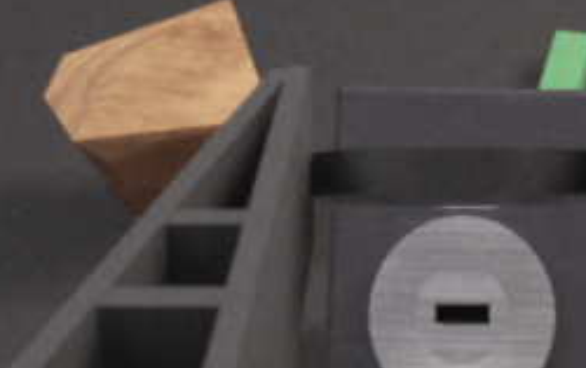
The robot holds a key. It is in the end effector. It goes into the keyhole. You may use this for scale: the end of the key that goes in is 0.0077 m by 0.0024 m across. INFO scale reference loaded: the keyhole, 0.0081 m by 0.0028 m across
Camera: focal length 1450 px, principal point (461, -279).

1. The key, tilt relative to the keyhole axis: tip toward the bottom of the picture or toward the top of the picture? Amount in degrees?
0°
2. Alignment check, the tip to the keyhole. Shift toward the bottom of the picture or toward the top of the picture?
Down
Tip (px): (461, 197)
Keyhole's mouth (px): (462, 313)
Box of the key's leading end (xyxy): [451, 185, 472, 208]
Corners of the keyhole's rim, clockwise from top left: (434, 302), (489, 303), (489, 324), (434, 323)
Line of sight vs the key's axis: 2°
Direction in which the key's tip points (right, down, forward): [0.00, 0.35, 0.94]
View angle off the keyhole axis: 2°
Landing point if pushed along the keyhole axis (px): (461, 215)
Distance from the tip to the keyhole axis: 13.6 mm
